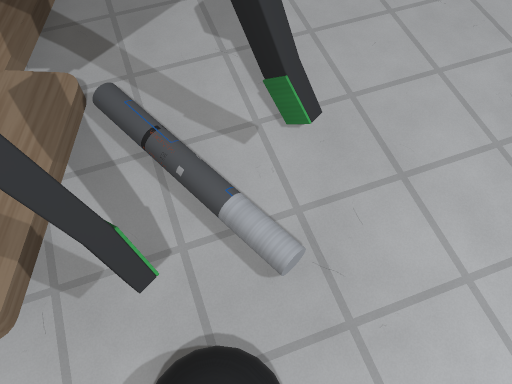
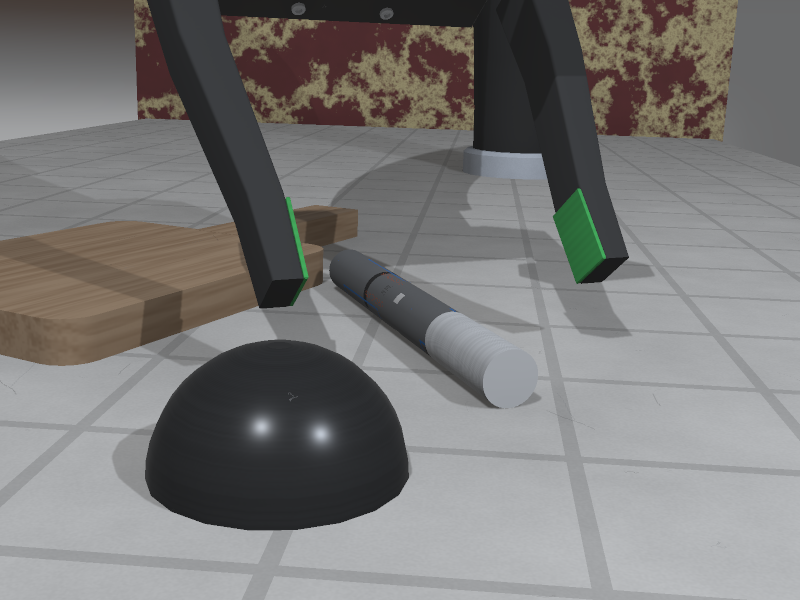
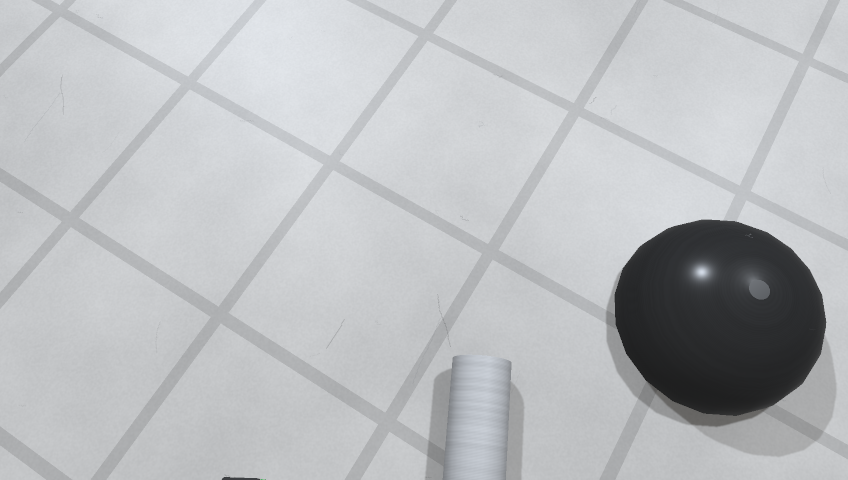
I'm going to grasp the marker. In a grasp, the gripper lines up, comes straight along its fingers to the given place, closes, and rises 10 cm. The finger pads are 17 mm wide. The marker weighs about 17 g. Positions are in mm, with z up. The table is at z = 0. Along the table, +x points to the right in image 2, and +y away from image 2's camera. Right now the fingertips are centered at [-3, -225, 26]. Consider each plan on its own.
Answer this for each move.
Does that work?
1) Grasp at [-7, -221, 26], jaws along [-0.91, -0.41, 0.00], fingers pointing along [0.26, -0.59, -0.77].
No
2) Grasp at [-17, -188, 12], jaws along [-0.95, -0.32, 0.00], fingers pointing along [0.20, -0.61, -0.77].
Yes
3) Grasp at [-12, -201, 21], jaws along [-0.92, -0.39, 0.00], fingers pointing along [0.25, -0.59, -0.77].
No
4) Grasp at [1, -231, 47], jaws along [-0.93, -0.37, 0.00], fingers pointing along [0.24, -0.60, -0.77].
No
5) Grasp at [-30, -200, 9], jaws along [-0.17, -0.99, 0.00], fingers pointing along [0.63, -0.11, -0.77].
No
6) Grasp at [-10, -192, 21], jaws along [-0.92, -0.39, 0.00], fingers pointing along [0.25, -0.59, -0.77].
No
